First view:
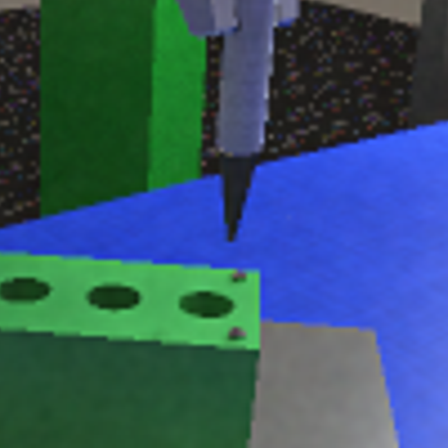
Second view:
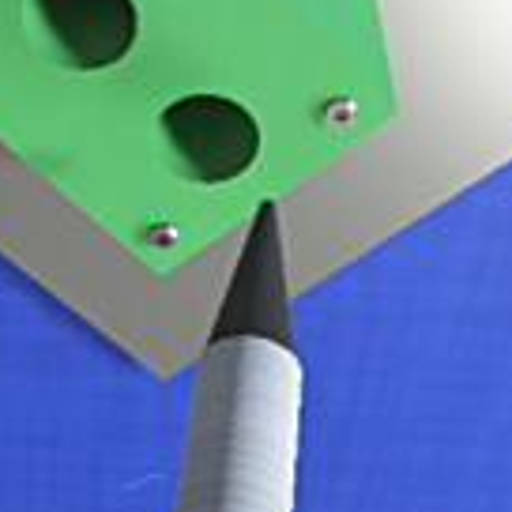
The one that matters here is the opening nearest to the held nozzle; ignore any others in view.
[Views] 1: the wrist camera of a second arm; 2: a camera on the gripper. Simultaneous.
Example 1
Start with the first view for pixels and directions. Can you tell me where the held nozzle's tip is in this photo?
[230, 240]
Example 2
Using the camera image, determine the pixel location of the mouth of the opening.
[206, 304]
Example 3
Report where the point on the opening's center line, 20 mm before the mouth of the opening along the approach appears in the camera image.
[211, 231]
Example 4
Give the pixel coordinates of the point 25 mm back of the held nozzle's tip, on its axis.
[238, 150]
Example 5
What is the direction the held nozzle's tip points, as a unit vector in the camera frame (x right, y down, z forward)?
[-0.03, 0.82, 0.57]
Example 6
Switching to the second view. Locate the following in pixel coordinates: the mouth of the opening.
[206, 140]
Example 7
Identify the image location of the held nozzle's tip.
[267, 205]
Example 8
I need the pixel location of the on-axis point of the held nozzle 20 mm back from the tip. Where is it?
[253, 325]
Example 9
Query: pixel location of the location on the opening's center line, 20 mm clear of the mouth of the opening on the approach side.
[201, 232]
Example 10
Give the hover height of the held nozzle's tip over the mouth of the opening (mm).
15.4
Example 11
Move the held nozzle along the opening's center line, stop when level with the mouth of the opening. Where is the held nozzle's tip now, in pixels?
[266, 136]
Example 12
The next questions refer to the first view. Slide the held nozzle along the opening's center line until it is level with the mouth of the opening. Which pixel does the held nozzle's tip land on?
[226, 294]
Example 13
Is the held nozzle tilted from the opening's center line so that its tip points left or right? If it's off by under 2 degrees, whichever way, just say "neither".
neither
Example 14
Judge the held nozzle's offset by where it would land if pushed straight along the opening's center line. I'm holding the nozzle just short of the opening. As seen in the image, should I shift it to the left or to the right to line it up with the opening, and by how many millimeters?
To the left, 4.8 mm
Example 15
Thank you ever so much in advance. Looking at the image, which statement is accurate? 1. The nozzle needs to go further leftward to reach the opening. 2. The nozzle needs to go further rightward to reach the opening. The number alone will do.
1
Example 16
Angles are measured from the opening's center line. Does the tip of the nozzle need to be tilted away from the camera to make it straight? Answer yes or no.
no
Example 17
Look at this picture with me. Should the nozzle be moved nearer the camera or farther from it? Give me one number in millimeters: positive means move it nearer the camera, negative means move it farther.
+6.4 mm
